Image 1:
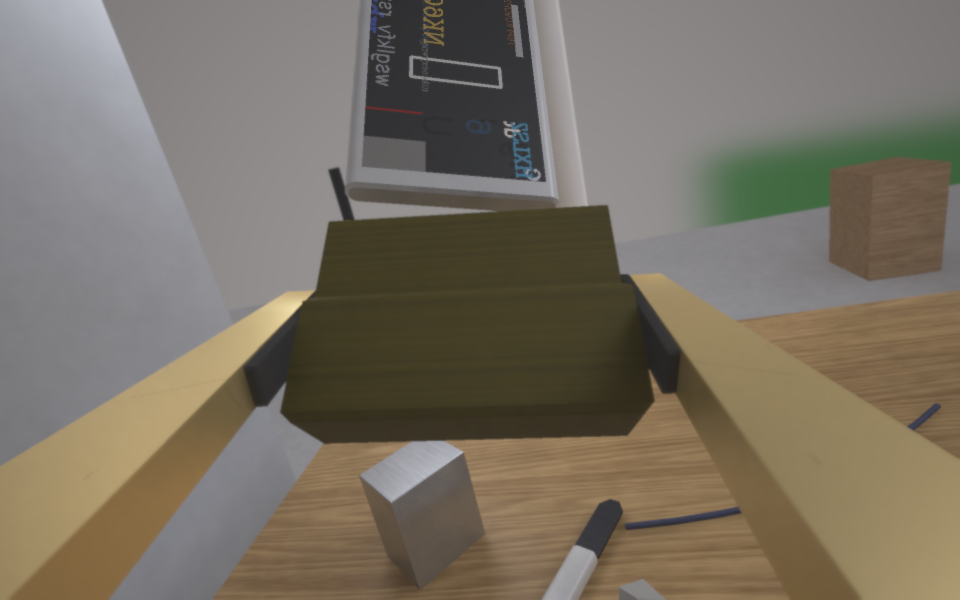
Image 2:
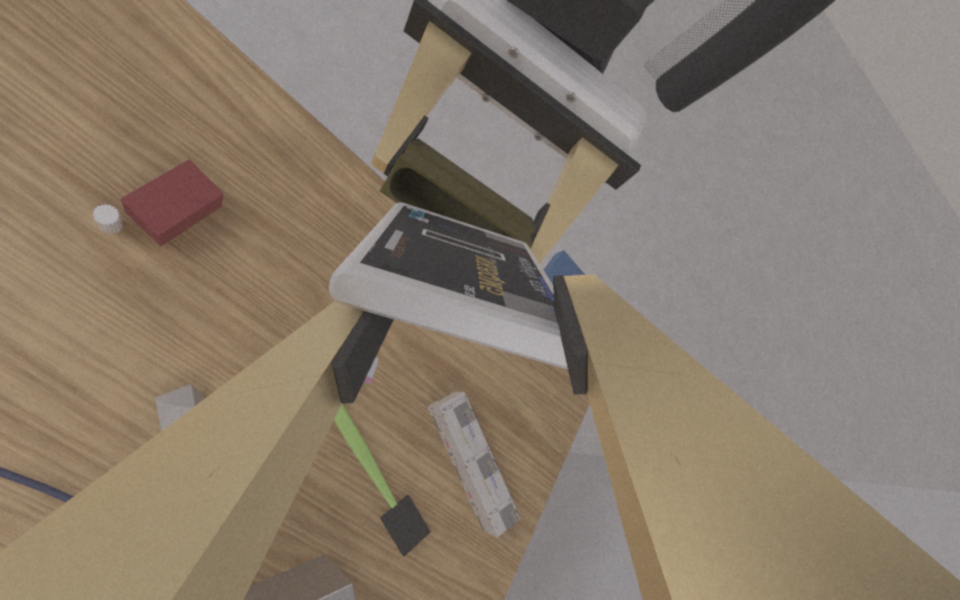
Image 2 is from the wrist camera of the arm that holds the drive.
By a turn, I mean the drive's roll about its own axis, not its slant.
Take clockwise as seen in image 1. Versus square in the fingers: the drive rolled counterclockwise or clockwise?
Counterclockwise

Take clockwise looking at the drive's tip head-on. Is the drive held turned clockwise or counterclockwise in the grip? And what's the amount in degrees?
Counterclockwise, 22.9°
